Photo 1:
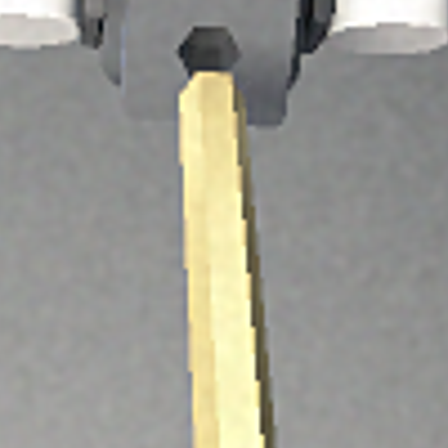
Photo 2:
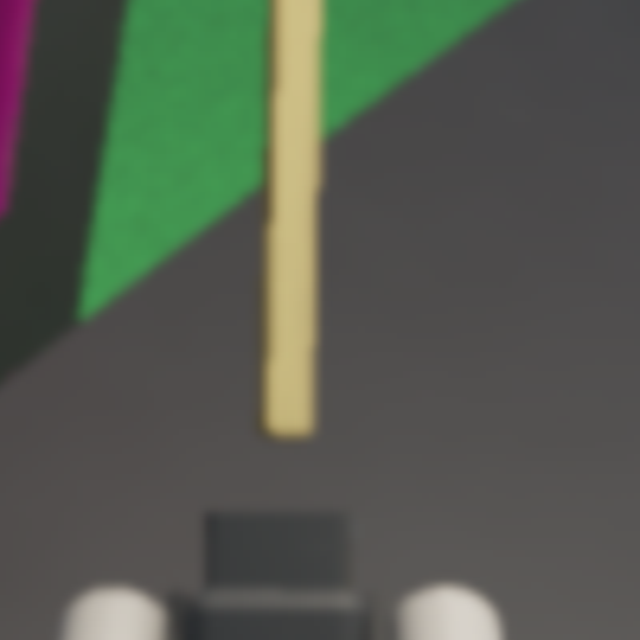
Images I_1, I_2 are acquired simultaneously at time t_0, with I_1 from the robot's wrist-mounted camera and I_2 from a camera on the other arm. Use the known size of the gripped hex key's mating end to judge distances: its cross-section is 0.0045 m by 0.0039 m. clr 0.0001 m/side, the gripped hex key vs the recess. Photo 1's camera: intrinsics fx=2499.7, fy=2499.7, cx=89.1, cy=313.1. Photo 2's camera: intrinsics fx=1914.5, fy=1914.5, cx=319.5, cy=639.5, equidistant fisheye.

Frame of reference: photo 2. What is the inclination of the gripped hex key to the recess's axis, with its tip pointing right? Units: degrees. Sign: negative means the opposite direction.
0
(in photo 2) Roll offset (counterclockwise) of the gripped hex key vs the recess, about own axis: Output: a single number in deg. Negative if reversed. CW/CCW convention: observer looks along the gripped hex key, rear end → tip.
0
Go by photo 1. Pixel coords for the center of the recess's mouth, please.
[209, 53]
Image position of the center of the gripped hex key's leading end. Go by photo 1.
[211, 96]
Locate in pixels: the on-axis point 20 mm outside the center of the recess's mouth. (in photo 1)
[218, 187]
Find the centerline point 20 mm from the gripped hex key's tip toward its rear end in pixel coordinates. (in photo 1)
[221, 240]
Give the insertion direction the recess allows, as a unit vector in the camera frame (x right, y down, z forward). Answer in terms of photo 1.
[0.01, -0.52, 0.85]
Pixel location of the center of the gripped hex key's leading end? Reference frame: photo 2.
[283, 436]
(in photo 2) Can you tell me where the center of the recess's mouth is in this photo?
[281, 516]
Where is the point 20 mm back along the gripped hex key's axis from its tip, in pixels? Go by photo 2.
[288, 206]
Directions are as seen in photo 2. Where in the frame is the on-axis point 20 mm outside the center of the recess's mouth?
[286, 284]
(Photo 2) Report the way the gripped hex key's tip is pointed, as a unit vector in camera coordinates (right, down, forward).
[-0.02, 1.00, -0.01]
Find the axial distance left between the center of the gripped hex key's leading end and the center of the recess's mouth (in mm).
6.9
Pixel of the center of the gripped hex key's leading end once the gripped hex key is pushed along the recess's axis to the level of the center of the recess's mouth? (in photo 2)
[281, 516]
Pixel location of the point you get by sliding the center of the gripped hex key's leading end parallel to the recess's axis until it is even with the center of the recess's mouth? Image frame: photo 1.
[209, 53]
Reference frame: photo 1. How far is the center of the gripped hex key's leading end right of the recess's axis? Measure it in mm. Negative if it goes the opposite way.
0.0
